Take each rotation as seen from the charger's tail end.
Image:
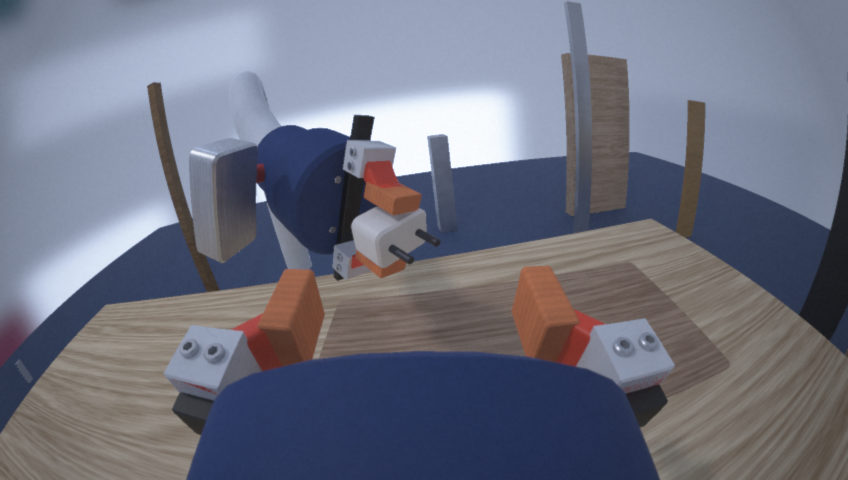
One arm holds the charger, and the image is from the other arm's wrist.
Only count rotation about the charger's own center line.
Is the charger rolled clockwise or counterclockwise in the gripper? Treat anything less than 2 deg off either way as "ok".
clockwise
